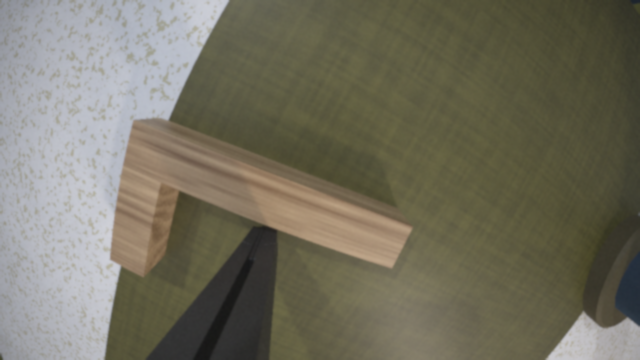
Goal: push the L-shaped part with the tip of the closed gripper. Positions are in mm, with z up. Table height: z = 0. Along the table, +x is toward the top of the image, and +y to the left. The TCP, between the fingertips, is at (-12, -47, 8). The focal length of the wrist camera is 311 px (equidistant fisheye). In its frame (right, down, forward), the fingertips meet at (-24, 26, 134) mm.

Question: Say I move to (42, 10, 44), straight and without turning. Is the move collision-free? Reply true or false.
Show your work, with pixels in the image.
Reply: Path of the gripper's tip: (266, 239) to (90, 126)
Height above the table: 8 mm to 44 mm
After 15 mm, a finger hits the L-shaped part at (248, 217).
Answer: false
